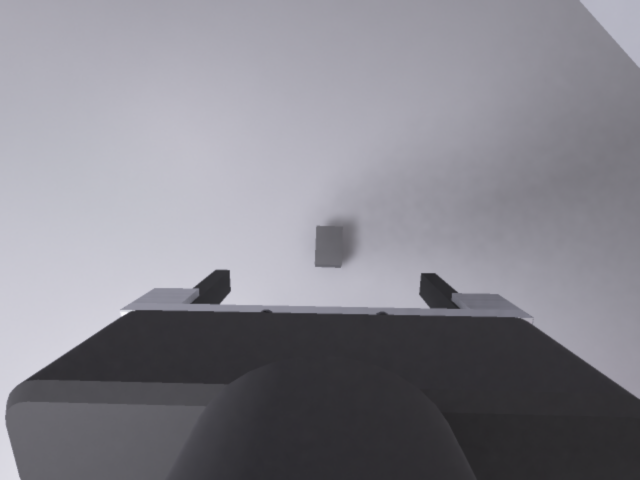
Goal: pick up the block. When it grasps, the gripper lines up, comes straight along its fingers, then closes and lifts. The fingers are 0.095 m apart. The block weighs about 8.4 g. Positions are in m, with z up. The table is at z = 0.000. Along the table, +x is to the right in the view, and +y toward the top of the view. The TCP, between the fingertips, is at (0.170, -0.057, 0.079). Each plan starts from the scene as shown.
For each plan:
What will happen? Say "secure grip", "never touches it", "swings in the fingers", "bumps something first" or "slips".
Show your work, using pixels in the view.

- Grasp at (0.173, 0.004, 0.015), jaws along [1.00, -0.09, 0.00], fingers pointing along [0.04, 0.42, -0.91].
Open fingertips: (267, 204) and (390, 214)
Their height above the table: 0.015 m
Way in: clear.
Between the pads: nothing. They close 0.006 m to the side of it.
Answer: never touches it

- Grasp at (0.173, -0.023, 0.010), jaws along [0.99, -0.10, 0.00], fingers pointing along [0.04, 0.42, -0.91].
Open fingertips: (266, 238) and (390, 250)
Their height above the table: 0.010 m
Way in: clear.
The fingers overlap it by 0.009 m from their tips.
Width at the pads: 0.020 m
Once gripped, the pads press on it head-on.
Weight: about 8.4 g
Center of mass: (328, 247)
The pads can hold that.
Answer: secure grip

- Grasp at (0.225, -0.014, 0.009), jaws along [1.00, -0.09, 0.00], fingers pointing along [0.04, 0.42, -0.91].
Open fingertips: (334, 227) and (457, 238)
Their height above the table: 0.009 m
Way in: a finger hits the block at (334, 237).
Answer: bumps something first
